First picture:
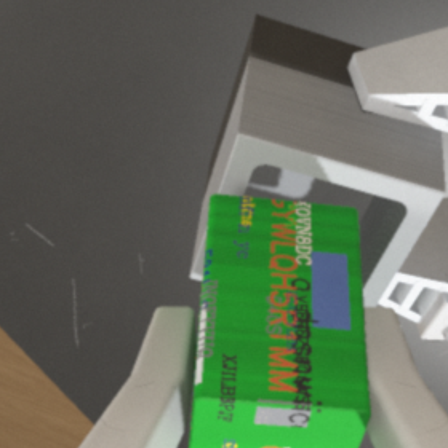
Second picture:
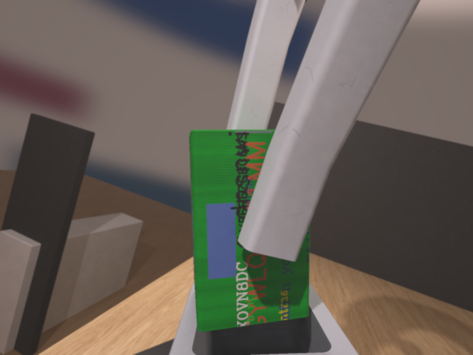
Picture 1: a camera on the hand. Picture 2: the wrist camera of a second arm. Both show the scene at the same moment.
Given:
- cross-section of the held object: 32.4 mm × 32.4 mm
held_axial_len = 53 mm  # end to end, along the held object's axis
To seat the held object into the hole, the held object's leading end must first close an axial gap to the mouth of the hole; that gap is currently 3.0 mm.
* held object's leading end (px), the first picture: [275, 251]
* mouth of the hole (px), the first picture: [309, 239]
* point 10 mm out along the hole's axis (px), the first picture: [307, 270]
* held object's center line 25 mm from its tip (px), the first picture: [274, 336]
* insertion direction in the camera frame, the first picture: [0.07, -0.79, 0.61]
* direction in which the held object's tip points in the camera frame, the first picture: [0.01, -0.80, 0.60]
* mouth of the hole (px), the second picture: [256, 313]
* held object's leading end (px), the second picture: [243, 294]
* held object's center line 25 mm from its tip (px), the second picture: [242, 221]
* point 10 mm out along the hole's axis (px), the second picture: [255, 282]
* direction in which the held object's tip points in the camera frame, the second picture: [0.02, 0.99, 0.10]
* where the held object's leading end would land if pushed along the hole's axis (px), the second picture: [244, 302]
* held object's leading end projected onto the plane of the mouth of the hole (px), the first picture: [276, 241]
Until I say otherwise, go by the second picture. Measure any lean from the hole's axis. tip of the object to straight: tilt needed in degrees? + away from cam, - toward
-4°
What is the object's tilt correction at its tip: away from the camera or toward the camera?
The tip needs 4° toward the camera.
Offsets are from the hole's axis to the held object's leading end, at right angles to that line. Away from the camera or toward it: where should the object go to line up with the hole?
Toward it
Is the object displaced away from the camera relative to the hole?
Yes
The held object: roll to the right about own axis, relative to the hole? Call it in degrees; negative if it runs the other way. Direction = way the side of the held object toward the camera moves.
10
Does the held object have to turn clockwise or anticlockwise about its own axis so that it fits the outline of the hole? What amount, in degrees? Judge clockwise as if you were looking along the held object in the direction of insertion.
clockwise, 10°
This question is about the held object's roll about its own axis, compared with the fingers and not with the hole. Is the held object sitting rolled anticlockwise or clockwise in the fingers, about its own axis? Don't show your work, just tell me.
clockwise
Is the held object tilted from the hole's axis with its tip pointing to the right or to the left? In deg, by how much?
0°
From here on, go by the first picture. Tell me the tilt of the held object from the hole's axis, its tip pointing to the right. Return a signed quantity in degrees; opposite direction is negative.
-3
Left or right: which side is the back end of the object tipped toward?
Right
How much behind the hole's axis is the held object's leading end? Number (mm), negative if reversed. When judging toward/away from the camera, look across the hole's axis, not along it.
1.7
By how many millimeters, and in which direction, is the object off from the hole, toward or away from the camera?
1.7 mm away from the camera
